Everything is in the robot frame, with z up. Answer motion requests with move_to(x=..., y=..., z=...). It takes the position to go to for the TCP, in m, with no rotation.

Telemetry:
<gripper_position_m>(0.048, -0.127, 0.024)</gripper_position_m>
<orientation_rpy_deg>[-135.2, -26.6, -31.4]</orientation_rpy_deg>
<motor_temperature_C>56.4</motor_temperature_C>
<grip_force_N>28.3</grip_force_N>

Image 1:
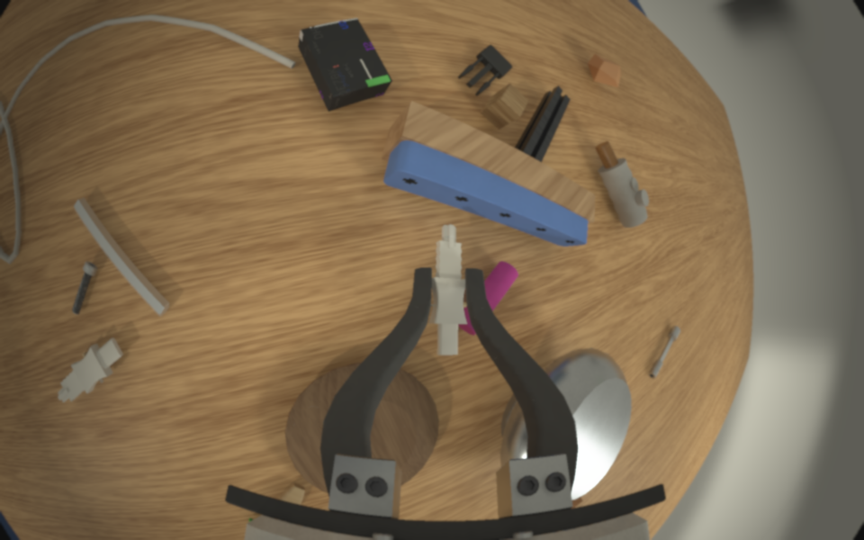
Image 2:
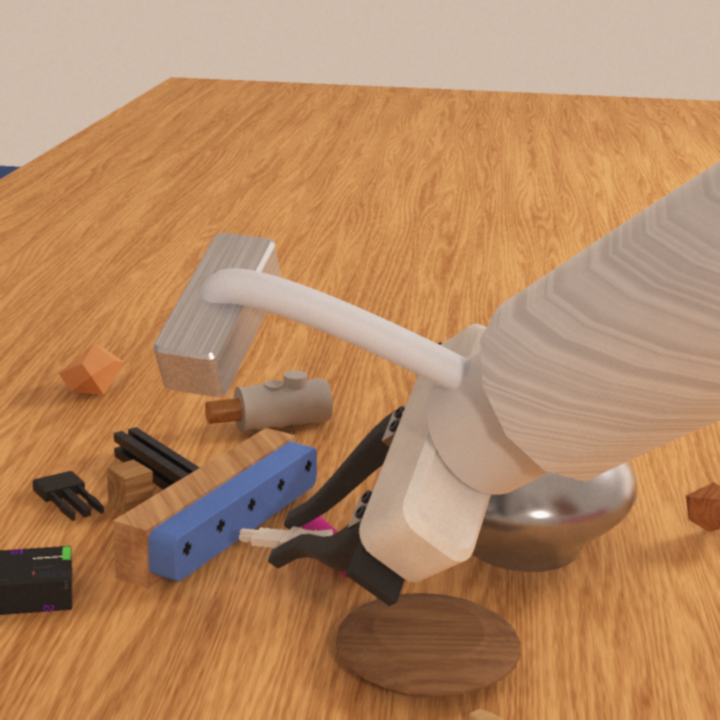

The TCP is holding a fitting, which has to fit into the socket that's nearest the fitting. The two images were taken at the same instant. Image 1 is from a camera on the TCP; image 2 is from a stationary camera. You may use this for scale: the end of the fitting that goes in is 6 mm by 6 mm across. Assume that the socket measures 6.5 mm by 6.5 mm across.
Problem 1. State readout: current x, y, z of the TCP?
(0.048, -0.127, 0.024)
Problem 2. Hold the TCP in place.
move_to(x=0.048, y=-0.127, z=0.024)
